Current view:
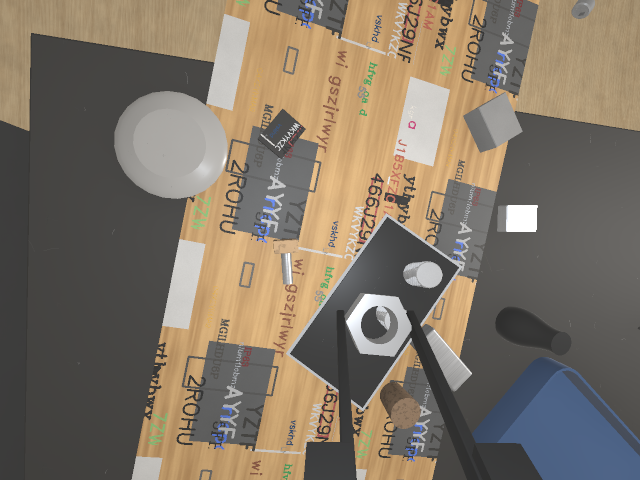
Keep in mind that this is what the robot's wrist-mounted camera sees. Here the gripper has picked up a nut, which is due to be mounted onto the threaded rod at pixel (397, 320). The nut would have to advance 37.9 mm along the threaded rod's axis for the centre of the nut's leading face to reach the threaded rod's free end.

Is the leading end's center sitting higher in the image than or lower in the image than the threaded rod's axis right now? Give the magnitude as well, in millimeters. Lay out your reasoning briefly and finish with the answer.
Leading end at [373, 321], threaded rod at [397, 320]
Gap along the axis ≈ 37.9 mm
Pushed straight on, it lands at [366, 312]
Its miss has a component of 8.2 px toward the top of the picture
Scale that way ≈ 1.41 px/mm
Offset = 8.2 / 1.41 = 5.8 mm
Answer: higher, 5.8 mm
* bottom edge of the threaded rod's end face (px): [397, 333]
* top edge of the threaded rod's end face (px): [397, 308]
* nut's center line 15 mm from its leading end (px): [378, 324]
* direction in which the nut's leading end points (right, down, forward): [-0.06, 0.12, 0.99]
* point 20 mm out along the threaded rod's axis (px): [403, 325]
